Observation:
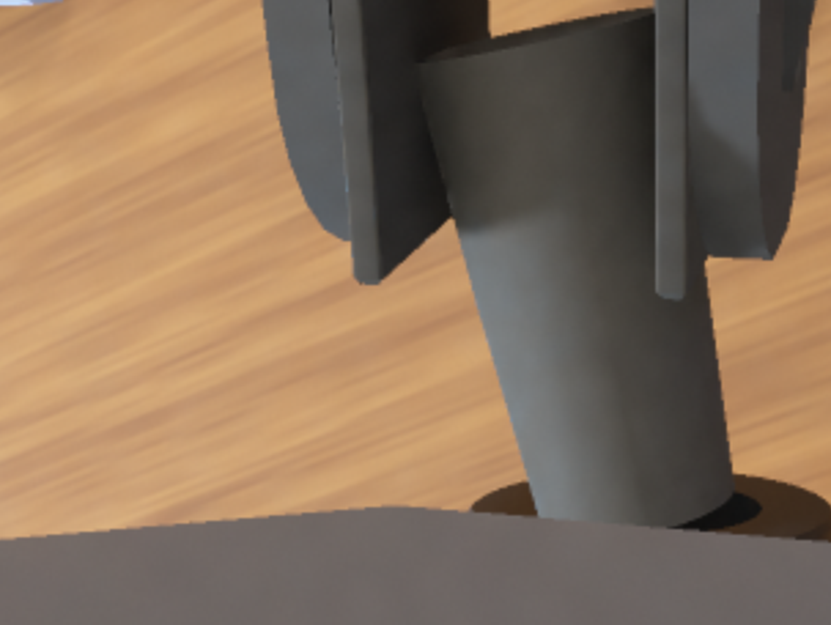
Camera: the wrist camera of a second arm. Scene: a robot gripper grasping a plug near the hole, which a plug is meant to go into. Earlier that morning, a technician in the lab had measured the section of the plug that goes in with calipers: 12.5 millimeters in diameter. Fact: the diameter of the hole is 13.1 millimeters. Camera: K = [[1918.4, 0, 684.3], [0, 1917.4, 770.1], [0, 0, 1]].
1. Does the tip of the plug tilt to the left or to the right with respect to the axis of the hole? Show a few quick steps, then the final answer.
Tip at [638, 505]
20 mm back along its center line: [560, 142]
If it were straight, that would be at [635, 132]
The difference has a component of 74.1 px to the left
At about 19.1 px/mm, that's 74.1 / 19.1 = 3.9 mm
Its tail end leans asin(3.9 / 20) = 11° that way, so its tip points to the right
So: Right
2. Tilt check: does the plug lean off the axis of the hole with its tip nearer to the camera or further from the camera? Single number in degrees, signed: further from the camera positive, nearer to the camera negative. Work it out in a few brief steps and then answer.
If it were straight, the plug would be seen about 77° from end-on
It's seen about 73° from end-on
Its tail end leans 77 - 73 = 4° nearer to the camera, so its tip points further from the camera
So: 4
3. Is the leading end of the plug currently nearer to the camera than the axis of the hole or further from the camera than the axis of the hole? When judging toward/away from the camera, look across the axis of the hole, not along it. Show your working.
Tip at [638, 505], hole at [651, 507]
Gap along the axis ≈ 1.3 mm
Pushed straight in, it lands at [638, 528]
Its miss has a component of 20.5 px nearer to the camera
Scale that way ≈ 4.14 px/mm
Offset = 20.5 / 4.14 = 5.0 mm
So: Nearer
